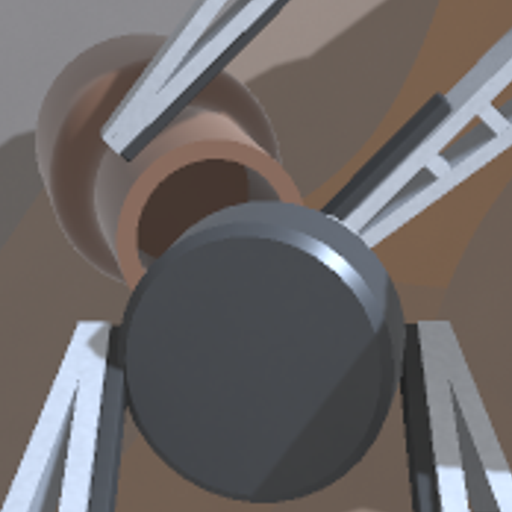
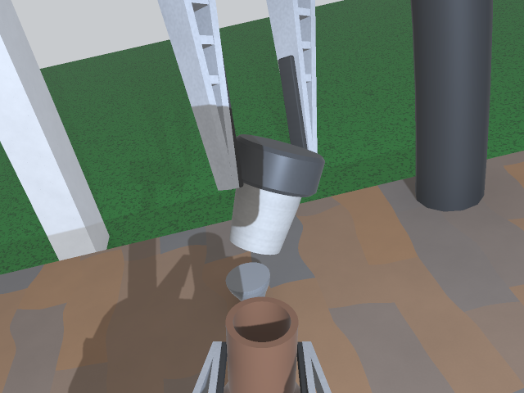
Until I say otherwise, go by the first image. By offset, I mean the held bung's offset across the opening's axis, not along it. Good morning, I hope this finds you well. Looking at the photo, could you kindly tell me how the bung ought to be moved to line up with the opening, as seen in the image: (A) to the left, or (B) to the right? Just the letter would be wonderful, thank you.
A
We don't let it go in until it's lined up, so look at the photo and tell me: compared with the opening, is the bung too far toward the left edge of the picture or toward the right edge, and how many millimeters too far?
Toward the right edge, 4.5 mm
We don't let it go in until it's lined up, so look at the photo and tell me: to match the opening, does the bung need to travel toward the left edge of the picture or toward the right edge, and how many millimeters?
Toward the left edge, 4.5 mm
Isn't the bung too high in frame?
Yes
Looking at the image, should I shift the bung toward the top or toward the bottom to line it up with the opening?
Shift it toward the bottom of the image.
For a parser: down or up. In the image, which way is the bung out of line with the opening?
up
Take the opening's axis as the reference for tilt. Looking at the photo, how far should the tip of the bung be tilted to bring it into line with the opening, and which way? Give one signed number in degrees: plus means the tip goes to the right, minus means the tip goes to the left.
-22°
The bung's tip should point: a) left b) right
a
